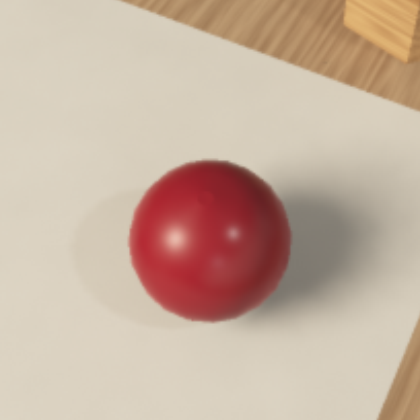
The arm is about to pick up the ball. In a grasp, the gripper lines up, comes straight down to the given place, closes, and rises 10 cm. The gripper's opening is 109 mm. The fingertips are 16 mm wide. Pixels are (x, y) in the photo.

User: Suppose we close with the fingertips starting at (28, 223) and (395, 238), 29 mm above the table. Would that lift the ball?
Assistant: Yes.
